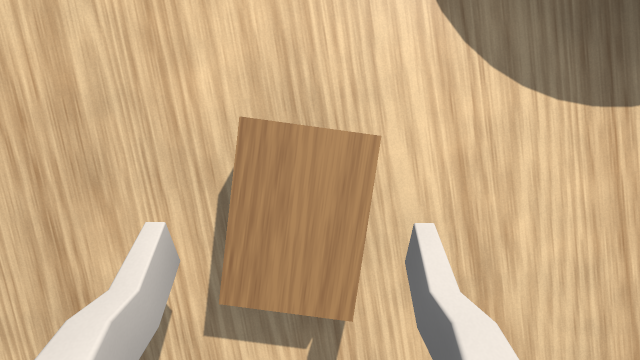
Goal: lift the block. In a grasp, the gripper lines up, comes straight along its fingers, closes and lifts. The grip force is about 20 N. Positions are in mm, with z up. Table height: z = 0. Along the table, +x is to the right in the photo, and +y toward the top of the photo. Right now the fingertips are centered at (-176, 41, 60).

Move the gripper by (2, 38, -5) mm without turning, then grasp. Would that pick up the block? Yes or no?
No

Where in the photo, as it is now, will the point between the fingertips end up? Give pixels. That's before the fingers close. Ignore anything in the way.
(298, 129)

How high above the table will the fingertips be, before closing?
55 mm
